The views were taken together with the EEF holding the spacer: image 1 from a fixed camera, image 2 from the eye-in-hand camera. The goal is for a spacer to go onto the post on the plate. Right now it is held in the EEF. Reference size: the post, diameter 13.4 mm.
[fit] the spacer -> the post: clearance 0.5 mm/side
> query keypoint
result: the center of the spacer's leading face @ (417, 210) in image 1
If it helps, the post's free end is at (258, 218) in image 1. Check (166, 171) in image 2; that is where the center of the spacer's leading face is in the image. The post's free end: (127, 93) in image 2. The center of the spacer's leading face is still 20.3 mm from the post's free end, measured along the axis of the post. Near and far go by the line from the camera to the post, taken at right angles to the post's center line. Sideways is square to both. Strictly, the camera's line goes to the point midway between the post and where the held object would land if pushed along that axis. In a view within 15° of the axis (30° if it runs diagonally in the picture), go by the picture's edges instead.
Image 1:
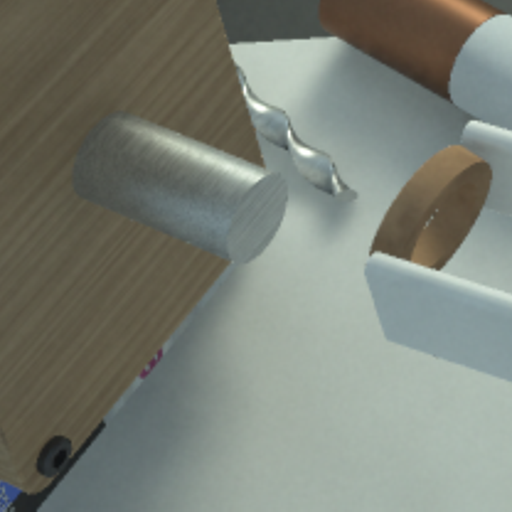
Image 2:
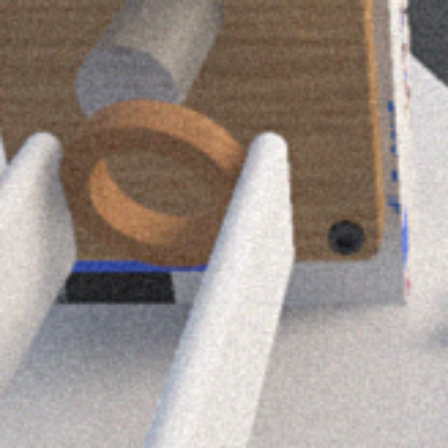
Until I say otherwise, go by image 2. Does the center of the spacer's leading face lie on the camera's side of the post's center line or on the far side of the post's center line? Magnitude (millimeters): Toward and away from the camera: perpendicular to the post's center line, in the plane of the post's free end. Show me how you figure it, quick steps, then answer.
Image 2: leading end at (166, 171), post at (127, 93)
Image 1: leading end at (417, 210), post at (258, 218)
Let g be the gap along the axis, d the offset away from image 2's camera, and s the offset to the right in image 2
s ≈ 8.5 mm
In image 2 it looks 5.5 mm out along the axis: 0.53 g + 0.84 d - 0.04 s = 5.5
In image 1 it looks 19.8 mm out along the axis: 0.87 g + 0.25 d + 0.42 s = 19.8
Solving: g = 20.3 mm, d = -5.9 mm
Answer: camera's side, 5.9 mm

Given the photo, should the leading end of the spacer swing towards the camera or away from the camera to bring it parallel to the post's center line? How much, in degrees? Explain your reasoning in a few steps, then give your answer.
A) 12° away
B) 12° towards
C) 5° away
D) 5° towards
If it were straight, the spacer would be seen about 35° from end-on
It's seen about 47° from end-on
Its tail end leans 47 - 35 = 12° away from the camera, so its leading end points towards the camera
Answer: A
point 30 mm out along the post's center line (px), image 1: (433, 291)
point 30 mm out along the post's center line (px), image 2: (50, 221)
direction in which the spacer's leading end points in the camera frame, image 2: [0.14, -0.62, 0.77]
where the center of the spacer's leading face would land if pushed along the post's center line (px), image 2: (206, 90)
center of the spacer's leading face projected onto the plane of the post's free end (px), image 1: (301, 163)

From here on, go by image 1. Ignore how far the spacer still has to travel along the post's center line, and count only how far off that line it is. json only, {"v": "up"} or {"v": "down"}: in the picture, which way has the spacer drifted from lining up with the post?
{"v": "up"}

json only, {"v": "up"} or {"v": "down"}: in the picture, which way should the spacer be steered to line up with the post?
{"v": "down"}
